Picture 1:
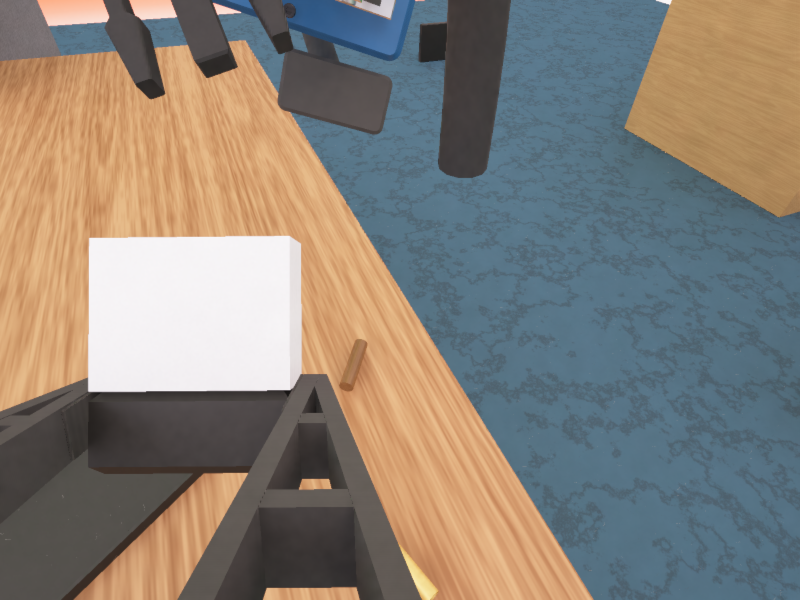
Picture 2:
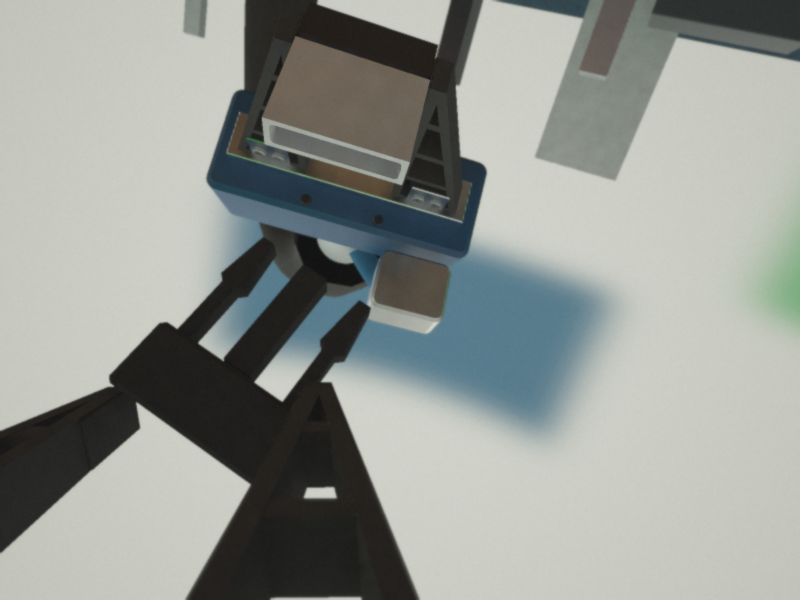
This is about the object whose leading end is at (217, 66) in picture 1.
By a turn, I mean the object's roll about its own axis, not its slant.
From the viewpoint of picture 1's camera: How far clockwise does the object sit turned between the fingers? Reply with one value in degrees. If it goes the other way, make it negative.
-12
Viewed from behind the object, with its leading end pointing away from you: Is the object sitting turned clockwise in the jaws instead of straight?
yes
